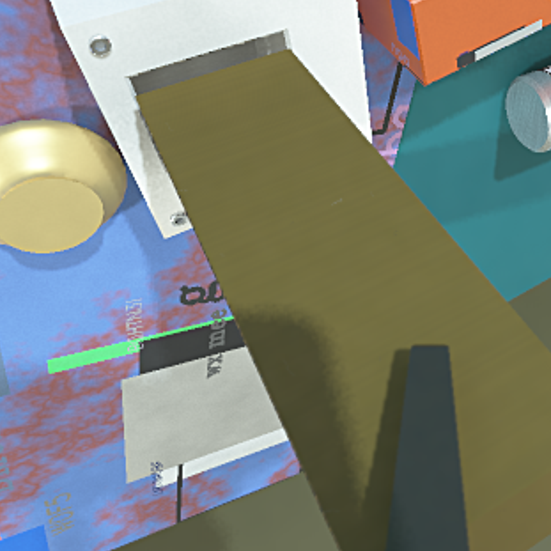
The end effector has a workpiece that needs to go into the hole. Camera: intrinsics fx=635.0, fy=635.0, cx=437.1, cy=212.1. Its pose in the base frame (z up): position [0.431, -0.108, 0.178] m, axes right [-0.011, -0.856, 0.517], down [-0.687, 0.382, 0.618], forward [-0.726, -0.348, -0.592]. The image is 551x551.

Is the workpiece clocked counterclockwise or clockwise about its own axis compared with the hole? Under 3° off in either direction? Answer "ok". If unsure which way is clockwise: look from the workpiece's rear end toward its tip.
ok
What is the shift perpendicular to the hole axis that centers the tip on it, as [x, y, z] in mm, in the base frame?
[0.7, -0.9, 0.0]
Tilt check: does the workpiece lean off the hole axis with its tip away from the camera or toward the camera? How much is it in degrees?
away, 2°
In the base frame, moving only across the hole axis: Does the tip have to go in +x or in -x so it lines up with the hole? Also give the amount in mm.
+x, 1 mm
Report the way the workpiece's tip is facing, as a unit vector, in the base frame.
[-0.04, 0.00, -1.00]
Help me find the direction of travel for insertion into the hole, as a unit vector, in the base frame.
[0.00, 0.00, -1.00]
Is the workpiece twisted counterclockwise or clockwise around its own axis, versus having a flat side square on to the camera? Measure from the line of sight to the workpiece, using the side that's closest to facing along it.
clockwise
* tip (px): (230,118)
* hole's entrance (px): (225,102)
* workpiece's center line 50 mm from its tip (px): (309,244)
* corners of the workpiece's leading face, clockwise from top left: (134,96), (289,48), (309,136), (173,186)
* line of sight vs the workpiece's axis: 34°
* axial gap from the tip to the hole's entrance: 6 mm
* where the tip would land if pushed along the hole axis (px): (223,106)
